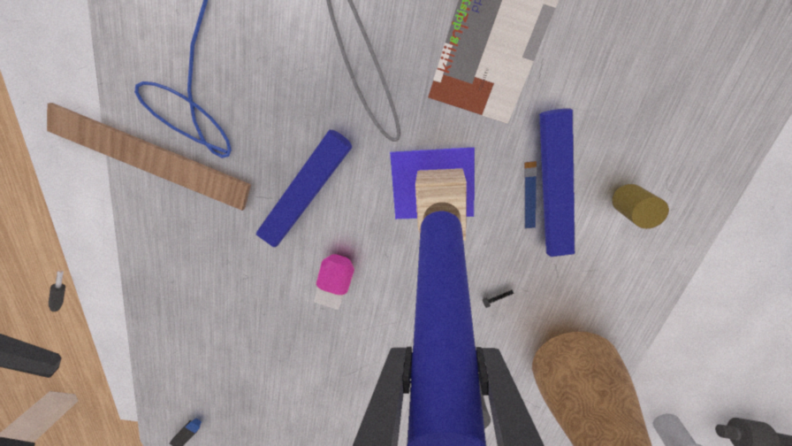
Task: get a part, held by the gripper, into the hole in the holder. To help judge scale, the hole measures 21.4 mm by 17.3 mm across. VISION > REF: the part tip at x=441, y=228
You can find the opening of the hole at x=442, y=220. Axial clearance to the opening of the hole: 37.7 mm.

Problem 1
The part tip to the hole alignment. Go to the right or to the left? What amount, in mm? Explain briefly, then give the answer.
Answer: Tip at x=441, y=228, hole at x=442, y=220
Gap along the axis ≈ 37.7 mm
Pushed straight in, it lands at x=439, y=201
Its miss has a component of 1.2 px to the left
Scale that way ≈ 1.82 px/mm
Offset = 1.2 / 1.82 = 0.7 mm
Final answer: 0.7 mm right

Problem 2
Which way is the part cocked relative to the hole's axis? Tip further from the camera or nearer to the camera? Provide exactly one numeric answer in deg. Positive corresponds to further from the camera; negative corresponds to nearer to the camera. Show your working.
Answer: Tip at x=441, y=228
50 mm back along its center line: x=442, y=308
If it were straight, that would be at x=443, y=288
The difference has a component of 21.0 px further from the camera
At about 2.54 px/mm, that's 21.0 / 2.54 = 8.3 mm
Its back end leans asin(8.3 / 50) = 10° that way, so its tip points nearer to the camera
Final answer: -10

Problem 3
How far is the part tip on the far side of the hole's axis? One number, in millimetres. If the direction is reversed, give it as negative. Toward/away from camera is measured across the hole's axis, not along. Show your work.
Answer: Tip at x=441, y=228, hole at x=442, y=220
Gap along the axis ≈ 37.7 mm
Pushed straight in, it lands at x=439, y=201
Its miss has a component of 19.1 px nearer to the camera
Scale that way ≈ 1.7 px/mm
Offset = 19.1 / 1.7 = 11.2 mm
Final answer: -11.2

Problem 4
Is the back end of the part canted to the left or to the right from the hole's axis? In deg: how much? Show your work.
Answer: Tip at x=441, y=228
50 mm back along its center line: x=442, y=308
If it were straight, that would be at x=443, y=288
The difference has a component of 1.5 px to the left
At about 3.02 px/mm, that's 1.5 / 3.02 = 0.5 mm
Its back end leans asin(0.5 / 50) = 1° that way, so its tip points to the right
Final answer: 1° left

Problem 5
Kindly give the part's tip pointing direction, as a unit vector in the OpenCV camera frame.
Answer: [0.09, -0.53, 0.84]
